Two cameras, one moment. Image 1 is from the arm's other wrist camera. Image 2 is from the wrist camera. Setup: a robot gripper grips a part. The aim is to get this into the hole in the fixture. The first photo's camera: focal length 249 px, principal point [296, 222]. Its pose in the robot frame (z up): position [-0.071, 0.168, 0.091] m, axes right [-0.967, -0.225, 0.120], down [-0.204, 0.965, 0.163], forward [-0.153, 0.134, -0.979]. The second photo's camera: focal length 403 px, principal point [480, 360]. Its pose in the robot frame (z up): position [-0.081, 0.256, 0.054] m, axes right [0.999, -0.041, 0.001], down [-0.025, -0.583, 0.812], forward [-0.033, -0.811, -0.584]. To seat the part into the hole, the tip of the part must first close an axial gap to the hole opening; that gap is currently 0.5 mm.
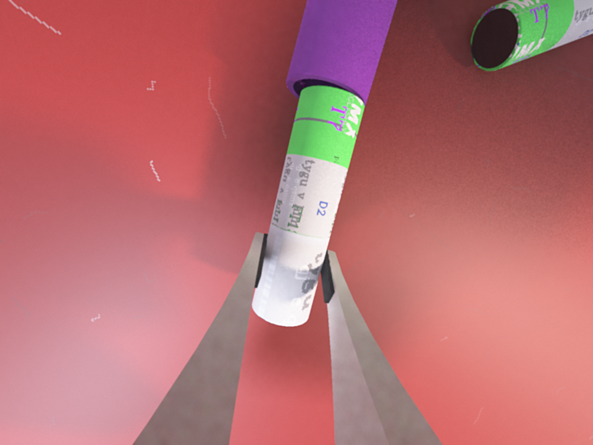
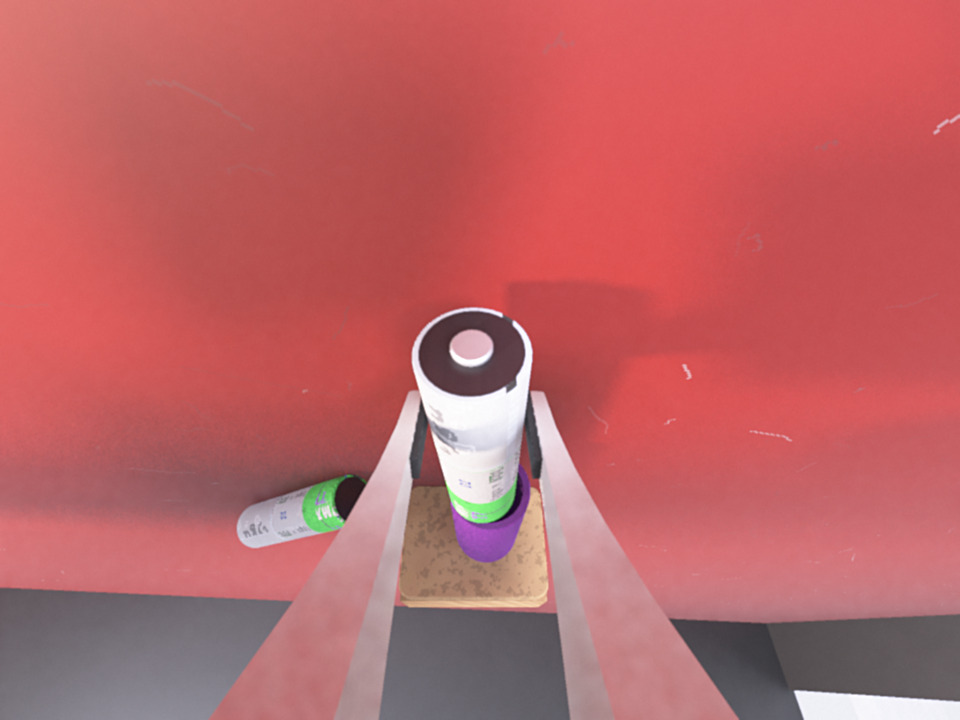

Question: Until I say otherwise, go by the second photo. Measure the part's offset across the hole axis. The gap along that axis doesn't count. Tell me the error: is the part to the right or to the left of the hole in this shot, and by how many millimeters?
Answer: To the left, 2.2 millimeters
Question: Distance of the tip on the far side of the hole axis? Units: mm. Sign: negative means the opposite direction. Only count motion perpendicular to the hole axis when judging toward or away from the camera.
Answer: -0.7
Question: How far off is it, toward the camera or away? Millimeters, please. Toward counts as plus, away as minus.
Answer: +0.7 mm
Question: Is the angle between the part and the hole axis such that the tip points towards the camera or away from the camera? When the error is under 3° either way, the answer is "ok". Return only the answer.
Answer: ok
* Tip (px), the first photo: [332, 100]
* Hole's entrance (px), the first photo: [325, 96]
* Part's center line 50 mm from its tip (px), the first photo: [291, 265]
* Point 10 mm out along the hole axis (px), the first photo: [315, 131]
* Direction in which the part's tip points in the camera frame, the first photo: [0.24, -0.96, -0.14]
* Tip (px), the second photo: [482, 489]
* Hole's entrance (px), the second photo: [490, 488]
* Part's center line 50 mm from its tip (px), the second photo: [475, 400]
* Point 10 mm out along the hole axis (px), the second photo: [491, 475]
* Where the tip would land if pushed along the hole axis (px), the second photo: [482, 489]
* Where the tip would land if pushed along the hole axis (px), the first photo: [333, 98]
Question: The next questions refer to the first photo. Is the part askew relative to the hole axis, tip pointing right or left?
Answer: Left
